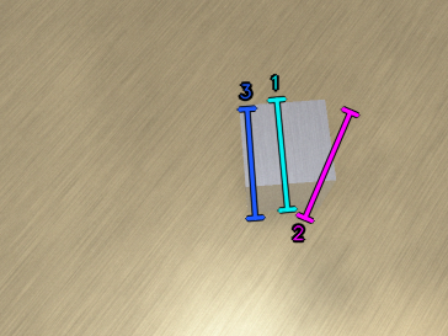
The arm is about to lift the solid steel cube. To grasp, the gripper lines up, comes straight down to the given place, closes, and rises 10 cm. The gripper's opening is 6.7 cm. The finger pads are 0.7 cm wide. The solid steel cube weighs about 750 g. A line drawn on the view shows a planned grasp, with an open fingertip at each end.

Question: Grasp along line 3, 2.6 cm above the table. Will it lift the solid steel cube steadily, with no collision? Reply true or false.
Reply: true
